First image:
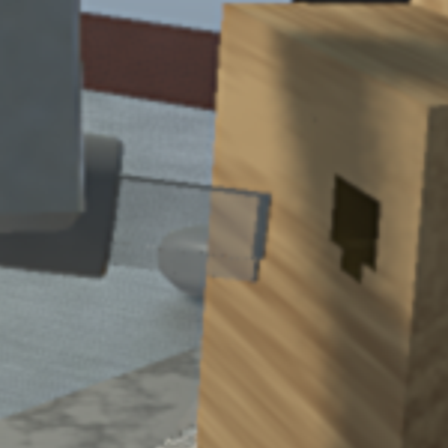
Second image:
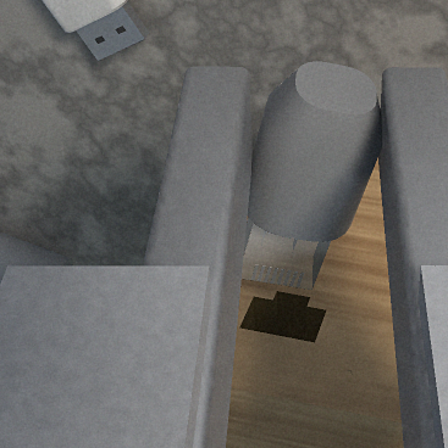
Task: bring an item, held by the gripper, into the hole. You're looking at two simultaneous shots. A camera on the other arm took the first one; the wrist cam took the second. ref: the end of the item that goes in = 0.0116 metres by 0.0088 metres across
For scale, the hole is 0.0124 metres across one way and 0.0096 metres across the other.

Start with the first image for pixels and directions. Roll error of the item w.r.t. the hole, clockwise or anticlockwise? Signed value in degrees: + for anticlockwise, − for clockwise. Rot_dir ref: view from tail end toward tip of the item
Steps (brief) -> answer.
Across its tip, its midline runs from (256, 271) to (266, 184)
Matched to the hole, that would run from (255, 269) to (268, 185)
So it's rolled about 15° anticlockwise
Final answer: 15
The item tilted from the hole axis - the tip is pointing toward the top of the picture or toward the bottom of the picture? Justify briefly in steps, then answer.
Tip at (261, 227)
10 mm back along its center line: (163, 215)
If it were straight, that would be at (166, 230)
The difference has a component of 15.5 px toward the top of the picture
At about 10.08 px/mm, that's 15.5 / 10.08 = 1.5 mm
Its tail end leans asin(1.5 / 10) = 9° that way, so its tip points toward the bottom of the picture
Final answer: Down
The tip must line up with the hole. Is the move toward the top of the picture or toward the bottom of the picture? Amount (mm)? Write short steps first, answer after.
Tip at (261, 227), hole at (354, 221)
Gap along the axis ≈ 10.6 mm
Pushed straight in, it lands at (358, 224)
Its miss has a component of 2.7 px toward the bottom of the picture
Scale that way ≈ 9.76 px/mm
Offset = 2.7 / 9.76 = 0.3 mm
Final answer: 0.3 mm up
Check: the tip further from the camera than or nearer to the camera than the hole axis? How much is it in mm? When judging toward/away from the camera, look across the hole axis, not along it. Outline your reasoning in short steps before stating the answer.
The first image: tip at (261, 227), hole at (354, 221)
The second image: tip at (275, 268), hole at (283, 318)
Let g be the gap along the axis, d the offset away from the first image's camera, and s the offset downward in the first image
s ≈ 0.3 mm
In the first image it looks 9.4 mm out along the axis: 0.92 g + 0.39 d = 9.4
In the second image it looks -1.0 mm across the axis (right is positive): 1.0 d + 0.03 s = -1.0
Solving: g = 10.6 mm, d = -1.0 mm
Final answer: 1.0 mm nearer
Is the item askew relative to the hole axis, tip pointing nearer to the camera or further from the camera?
Nearer
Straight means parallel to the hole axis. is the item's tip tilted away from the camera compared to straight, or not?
no
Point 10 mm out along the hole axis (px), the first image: (263, 224)
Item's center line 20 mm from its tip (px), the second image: (305, 180)
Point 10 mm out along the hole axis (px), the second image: (282, 272)
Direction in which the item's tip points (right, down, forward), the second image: [-0.25, 0.71, 0.66]
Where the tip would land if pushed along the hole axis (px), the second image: (277, 317)
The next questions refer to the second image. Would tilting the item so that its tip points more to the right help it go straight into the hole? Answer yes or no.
yes
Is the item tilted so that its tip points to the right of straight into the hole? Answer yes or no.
no
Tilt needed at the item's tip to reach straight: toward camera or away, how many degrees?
Toward, 10°
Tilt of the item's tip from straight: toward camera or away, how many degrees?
Away, 10°
